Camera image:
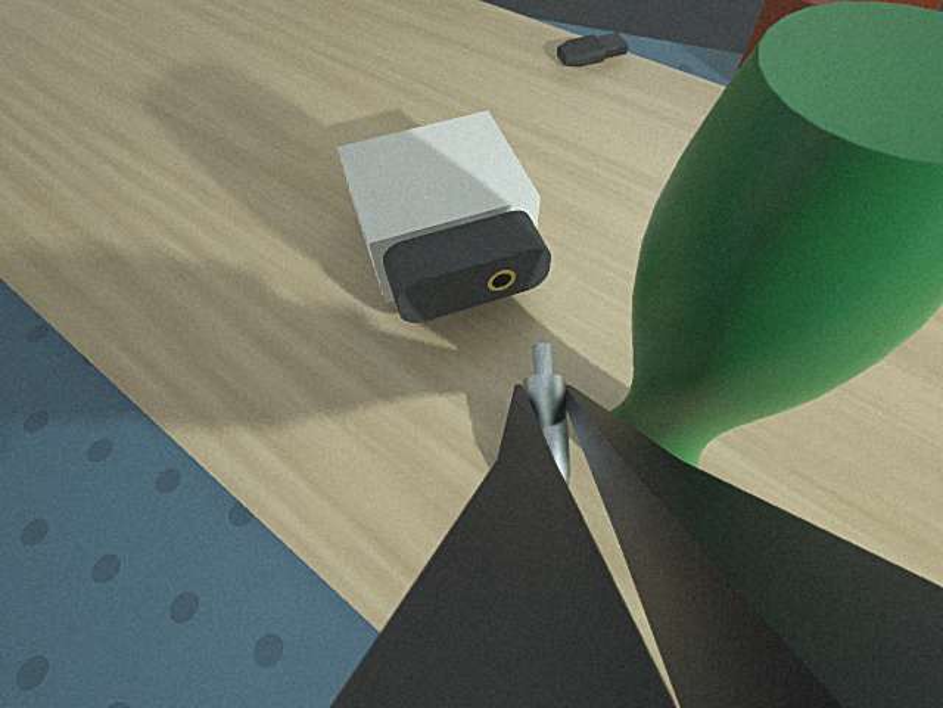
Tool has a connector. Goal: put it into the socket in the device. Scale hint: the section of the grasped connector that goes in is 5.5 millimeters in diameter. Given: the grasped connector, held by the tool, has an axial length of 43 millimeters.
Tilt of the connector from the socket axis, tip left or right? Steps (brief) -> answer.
Tip at (541, 343)
20 mm back along its center line: (545, 412)
If it were straight, that would be at (571, 403)
The difference has a component of 27.6 px left
At about 3.77 px/mm, that's 27.6 / 3.77 = 7.3 mm
Its back end leans asin(7.3 / 20) = 21° that way, so its tip points right
=> right
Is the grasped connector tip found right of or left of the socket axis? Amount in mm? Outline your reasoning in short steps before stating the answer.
Tip at (541, 343), socket at (501, 280)
Gap along the axis ≈ 24.2 mm
Pushed straight in, it lands at (510, 280)
Its miss has a component of 7.6 px right
Scale that way ≈ 3.31 px/mm
Offset = 7.6 / 3.31 = 2.3 mm
=> right, 2.3 mm
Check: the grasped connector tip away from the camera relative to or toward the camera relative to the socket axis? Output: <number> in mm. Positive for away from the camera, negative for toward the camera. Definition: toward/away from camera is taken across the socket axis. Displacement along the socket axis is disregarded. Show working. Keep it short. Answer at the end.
Tip at (541, 343), socket at (501, 280)
Gap along the axis ≈ 24.2 mm
Pushed straight in, it lands at (510, 280)
Its miss has a component of 4.3 px away from the camera
Scale that way ≈ 1.93 px/mm
Offset = 4.3 / 1.93 = 2.2 mm
=> 2.2
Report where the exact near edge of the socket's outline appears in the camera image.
(498, 275)
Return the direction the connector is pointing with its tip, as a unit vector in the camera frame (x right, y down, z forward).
[0.00, -0.93, 0.37]
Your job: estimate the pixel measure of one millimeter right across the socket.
3.3
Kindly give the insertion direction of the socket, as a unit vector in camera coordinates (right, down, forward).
[-0.33, -0.80, 0.50]
